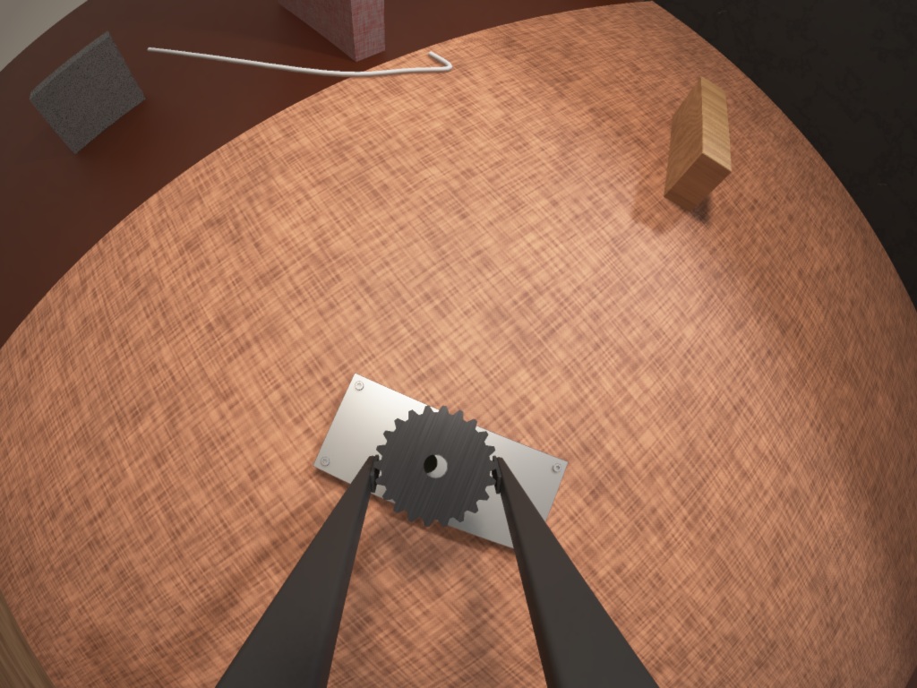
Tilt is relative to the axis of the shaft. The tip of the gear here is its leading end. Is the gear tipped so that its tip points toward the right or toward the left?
Its tip points toward the right.

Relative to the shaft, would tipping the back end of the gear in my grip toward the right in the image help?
Yes

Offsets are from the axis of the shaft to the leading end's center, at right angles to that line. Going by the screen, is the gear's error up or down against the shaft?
The error is down on the screen.

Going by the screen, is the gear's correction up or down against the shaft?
The correction is up on the screen.

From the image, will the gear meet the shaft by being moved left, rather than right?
Yes

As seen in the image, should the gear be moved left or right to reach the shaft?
Left

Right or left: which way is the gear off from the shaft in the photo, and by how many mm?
Right, 3.1 mm
